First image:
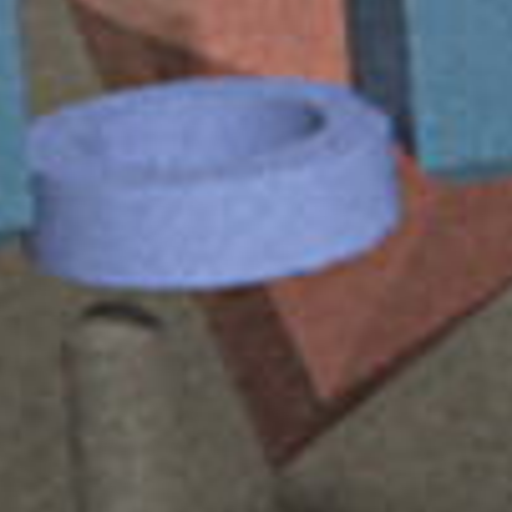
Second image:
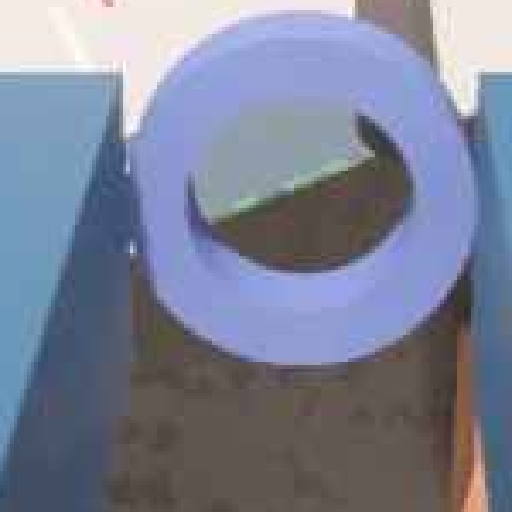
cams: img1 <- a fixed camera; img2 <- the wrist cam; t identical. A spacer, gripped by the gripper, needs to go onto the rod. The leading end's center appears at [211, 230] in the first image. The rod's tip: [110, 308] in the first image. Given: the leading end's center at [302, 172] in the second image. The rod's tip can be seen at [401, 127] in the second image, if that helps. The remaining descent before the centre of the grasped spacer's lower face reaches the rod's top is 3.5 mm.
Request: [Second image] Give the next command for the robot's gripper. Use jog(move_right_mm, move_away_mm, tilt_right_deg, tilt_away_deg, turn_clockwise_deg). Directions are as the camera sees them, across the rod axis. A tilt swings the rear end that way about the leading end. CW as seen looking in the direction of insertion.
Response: jog(7.0, -2.0, 0, 0, 0)
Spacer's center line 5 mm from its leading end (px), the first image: [204, 154]
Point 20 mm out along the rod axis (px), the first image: [82, 2]
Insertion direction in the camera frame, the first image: [0.07, 0.99, 0.15]
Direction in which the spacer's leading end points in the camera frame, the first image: [0.07, 0.99, 0.15]
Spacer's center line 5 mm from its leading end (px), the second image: [301, 197]
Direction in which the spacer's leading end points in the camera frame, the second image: [0.00, -0.38, 0.92]
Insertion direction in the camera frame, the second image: [0.00, -0.38, 0.92]
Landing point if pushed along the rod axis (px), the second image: [303, 155]
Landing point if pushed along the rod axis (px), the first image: [215, 282]
